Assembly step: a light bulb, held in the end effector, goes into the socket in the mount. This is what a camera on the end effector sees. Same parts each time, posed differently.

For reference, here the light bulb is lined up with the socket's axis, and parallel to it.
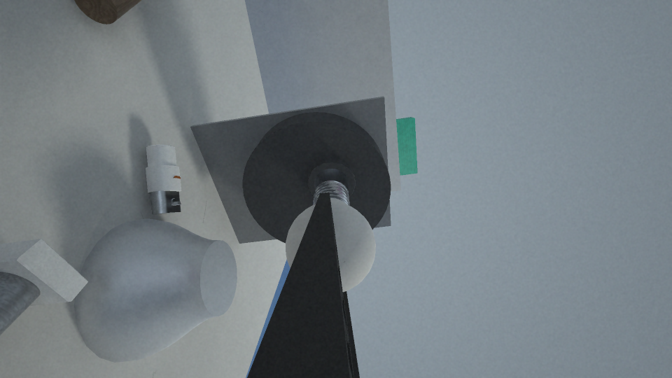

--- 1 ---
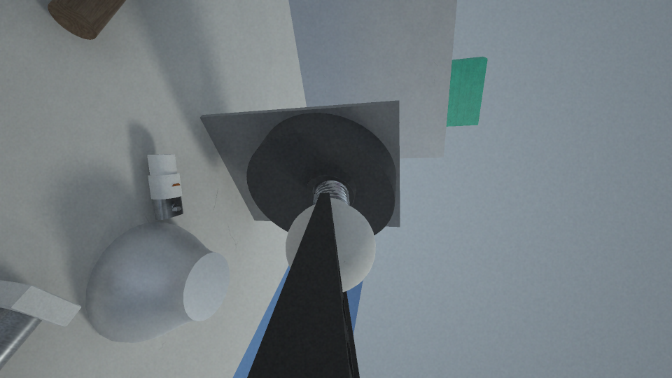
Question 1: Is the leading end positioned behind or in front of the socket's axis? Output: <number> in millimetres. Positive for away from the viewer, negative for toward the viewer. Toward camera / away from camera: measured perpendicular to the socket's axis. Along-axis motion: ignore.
-4.6
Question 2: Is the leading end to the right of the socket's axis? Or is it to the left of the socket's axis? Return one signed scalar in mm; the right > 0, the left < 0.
1.0
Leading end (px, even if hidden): (331,194)
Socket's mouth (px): (330,194)
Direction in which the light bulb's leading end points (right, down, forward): [0.00, -0.50, 0.87]

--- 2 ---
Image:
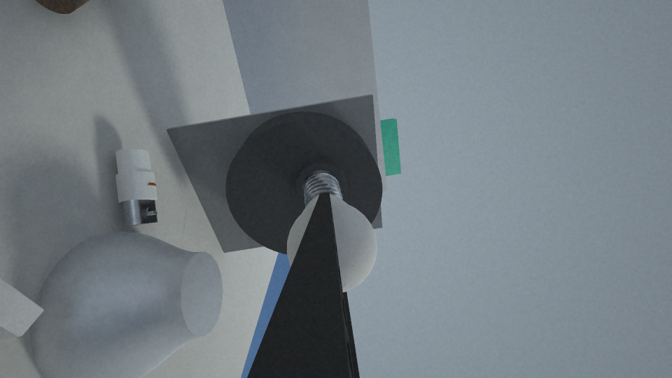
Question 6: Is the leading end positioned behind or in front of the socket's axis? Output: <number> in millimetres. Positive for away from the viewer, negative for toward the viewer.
-4.0
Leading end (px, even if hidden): (321,186)
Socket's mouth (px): (321,186)
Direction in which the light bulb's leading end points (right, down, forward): [-0.14, -0.60, 0.78]

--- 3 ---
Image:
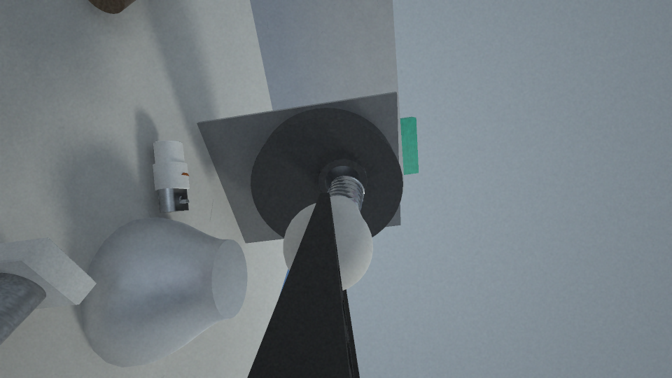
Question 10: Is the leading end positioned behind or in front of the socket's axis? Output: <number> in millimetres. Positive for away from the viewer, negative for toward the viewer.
-0.3
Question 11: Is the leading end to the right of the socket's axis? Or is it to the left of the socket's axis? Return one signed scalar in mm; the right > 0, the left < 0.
3.2
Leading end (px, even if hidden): (347,189)
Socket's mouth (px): (342,182)
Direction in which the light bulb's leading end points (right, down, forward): [0.23, -0.56, 0.79]

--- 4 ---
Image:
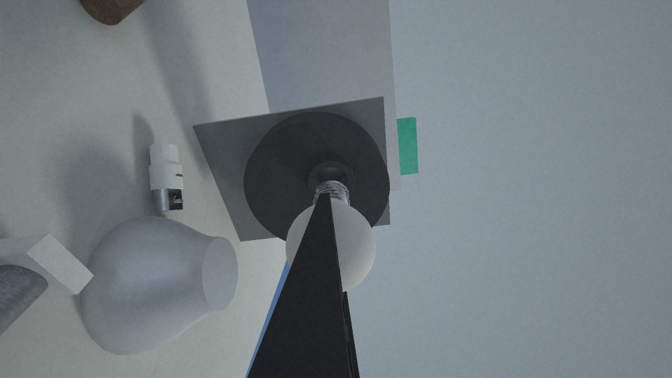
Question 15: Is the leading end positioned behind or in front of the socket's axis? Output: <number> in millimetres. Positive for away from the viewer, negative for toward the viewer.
-0.5
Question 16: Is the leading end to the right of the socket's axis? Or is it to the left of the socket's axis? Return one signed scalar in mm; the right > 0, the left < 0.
0.6
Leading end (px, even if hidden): (331,194)
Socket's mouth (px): (331,182)
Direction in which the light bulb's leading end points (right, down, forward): [0.00, -0.50, 0.87]

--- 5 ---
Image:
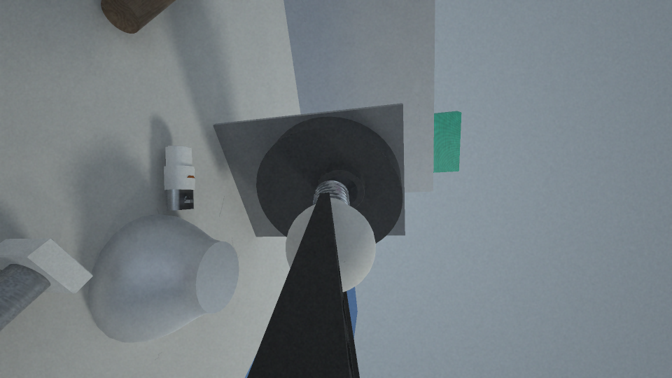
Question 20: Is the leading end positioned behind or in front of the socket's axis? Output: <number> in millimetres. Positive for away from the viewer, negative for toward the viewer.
-3.1
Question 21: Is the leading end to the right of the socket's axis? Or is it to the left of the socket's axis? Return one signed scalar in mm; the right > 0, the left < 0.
-6.0
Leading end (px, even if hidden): (331,194)
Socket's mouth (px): (340,191)
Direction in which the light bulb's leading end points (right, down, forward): [0.00, -0.50, 0.87]

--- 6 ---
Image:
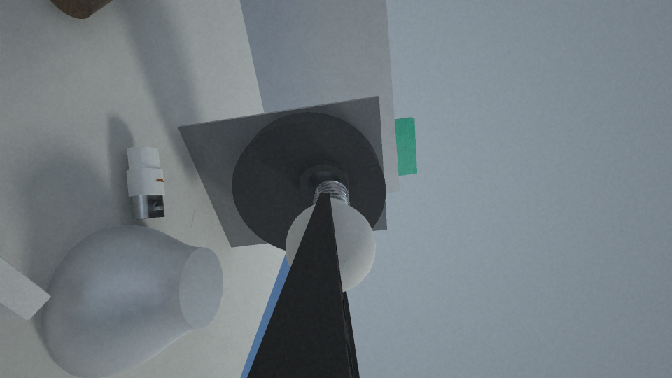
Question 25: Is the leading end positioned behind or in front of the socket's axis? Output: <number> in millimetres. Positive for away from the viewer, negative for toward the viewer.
1.8
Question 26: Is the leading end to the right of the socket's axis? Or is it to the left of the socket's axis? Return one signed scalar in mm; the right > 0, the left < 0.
5.8
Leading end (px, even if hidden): (331,194)
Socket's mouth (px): (323,187)
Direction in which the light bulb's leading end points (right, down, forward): [0.00, -0.50, 0.87]
